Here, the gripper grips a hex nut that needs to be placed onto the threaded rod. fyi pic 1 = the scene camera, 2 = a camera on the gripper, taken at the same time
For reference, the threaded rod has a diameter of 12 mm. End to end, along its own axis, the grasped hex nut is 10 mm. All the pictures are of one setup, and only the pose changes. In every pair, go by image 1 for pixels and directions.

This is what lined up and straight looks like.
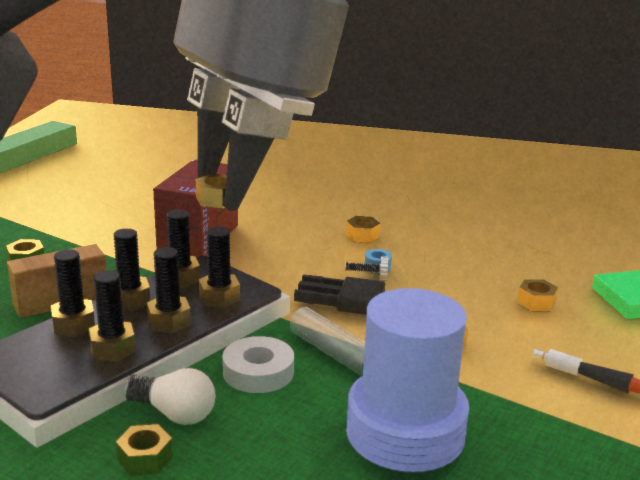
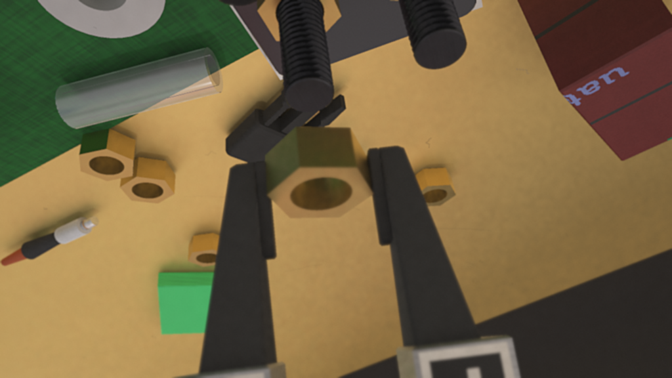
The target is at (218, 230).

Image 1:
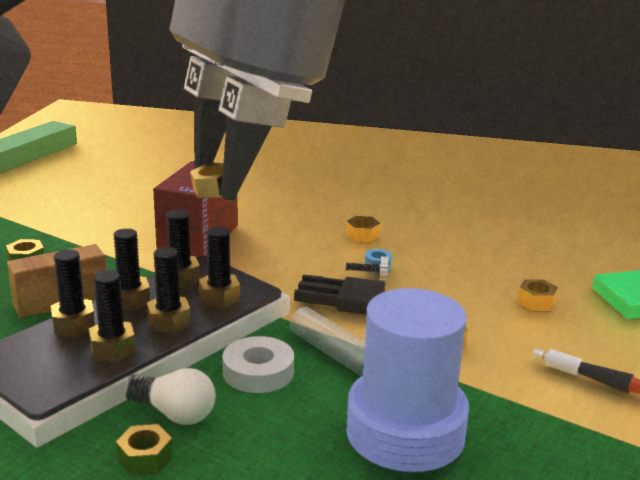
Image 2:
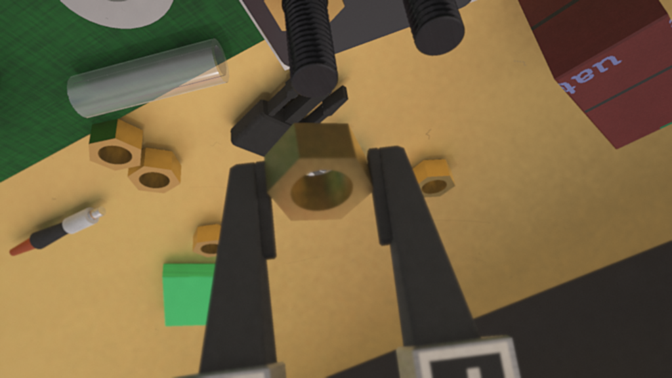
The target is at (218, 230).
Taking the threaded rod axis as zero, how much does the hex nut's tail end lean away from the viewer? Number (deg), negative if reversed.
-1
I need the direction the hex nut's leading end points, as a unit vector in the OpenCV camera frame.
[0.11, 0.89, 0.44]

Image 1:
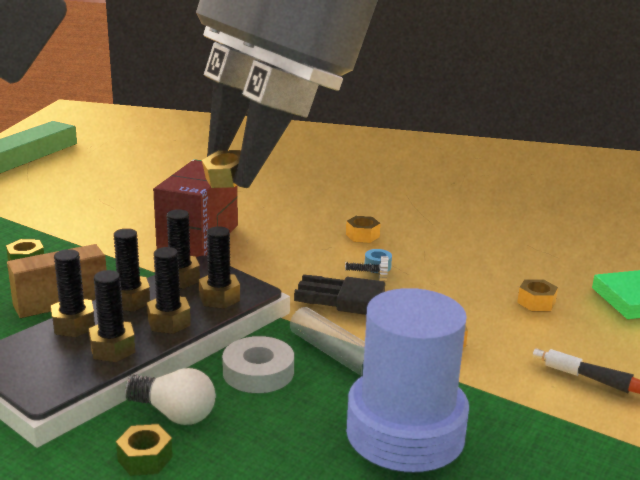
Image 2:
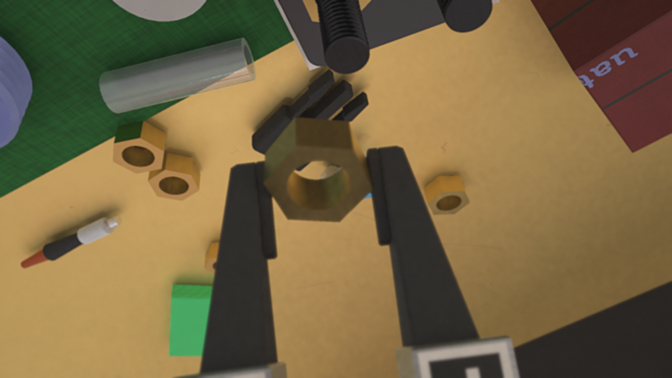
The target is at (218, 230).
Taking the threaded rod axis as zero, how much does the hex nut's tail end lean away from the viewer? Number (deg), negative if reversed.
-6
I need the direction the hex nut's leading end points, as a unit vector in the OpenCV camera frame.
[0.12, 0.84, 0.52]

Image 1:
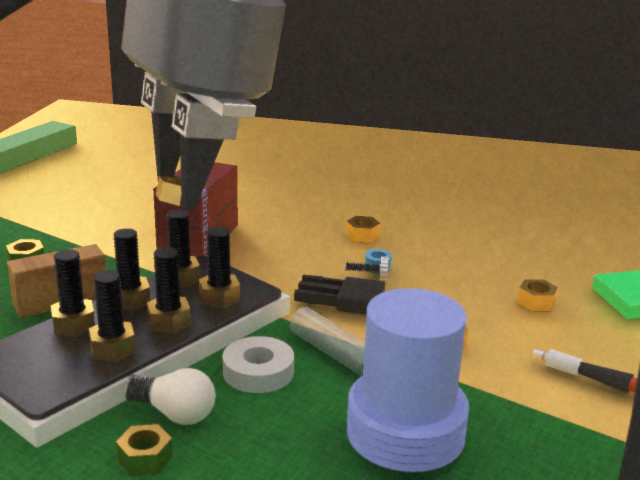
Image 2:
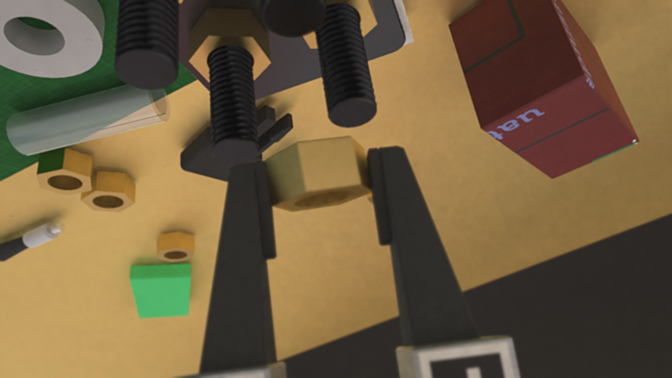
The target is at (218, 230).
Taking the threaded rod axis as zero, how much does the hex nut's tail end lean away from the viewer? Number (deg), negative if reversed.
+9
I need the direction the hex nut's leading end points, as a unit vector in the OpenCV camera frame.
[-0.23, 0.94, 0.24]

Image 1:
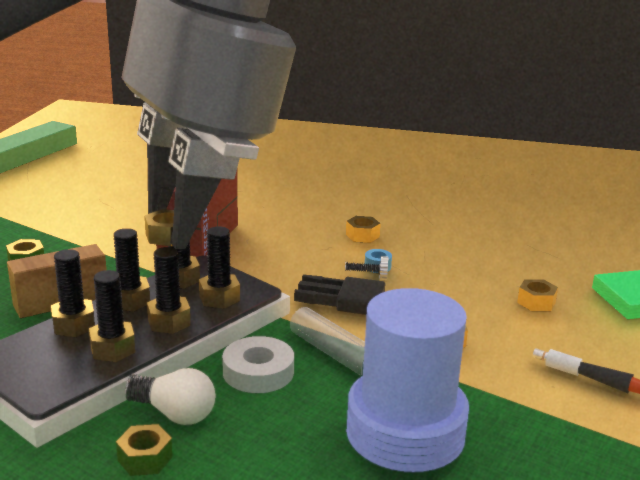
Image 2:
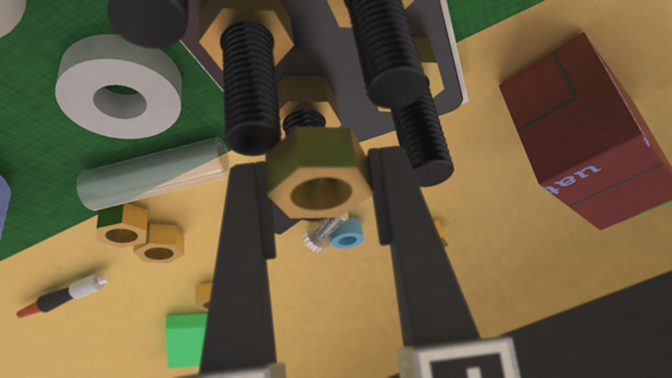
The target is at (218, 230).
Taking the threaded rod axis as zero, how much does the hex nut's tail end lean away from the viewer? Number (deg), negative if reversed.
-1
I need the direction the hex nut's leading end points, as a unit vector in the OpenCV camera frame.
[-0.04, 0.90, 0.44]
